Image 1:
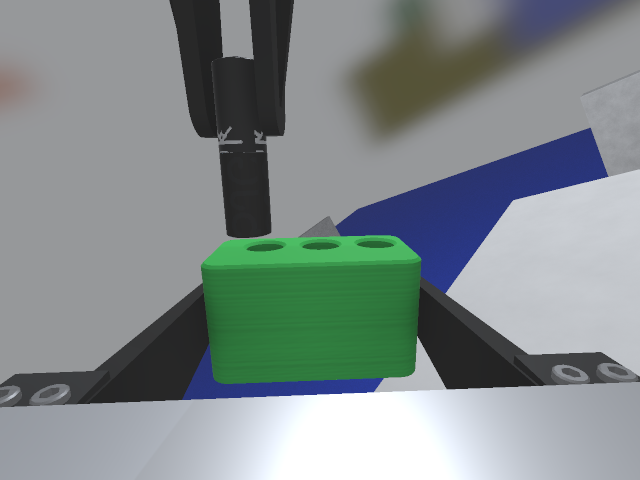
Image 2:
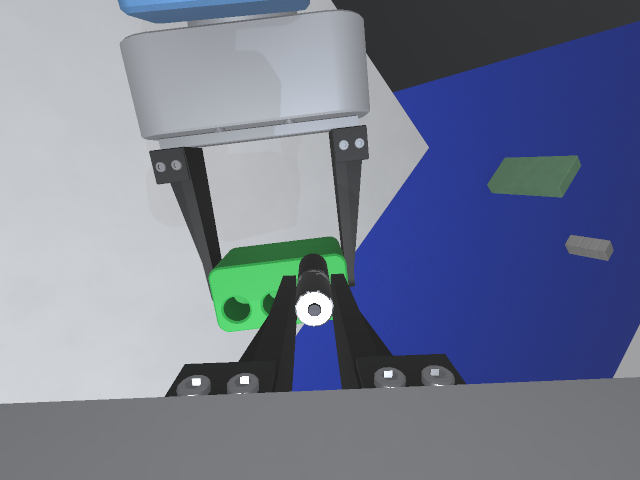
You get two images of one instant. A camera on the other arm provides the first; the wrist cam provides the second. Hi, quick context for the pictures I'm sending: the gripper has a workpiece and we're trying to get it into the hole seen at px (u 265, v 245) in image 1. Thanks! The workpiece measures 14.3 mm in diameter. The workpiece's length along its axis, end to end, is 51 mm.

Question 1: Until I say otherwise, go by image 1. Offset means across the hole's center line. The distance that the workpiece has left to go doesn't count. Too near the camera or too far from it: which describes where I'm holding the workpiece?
Too near the camera.

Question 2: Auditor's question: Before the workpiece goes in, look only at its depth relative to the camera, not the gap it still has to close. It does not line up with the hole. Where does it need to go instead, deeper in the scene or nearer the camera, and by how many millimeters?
Deeper in the scene, 22.1 mm

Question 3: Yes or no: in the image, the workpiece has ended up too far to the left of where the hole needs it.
Yes
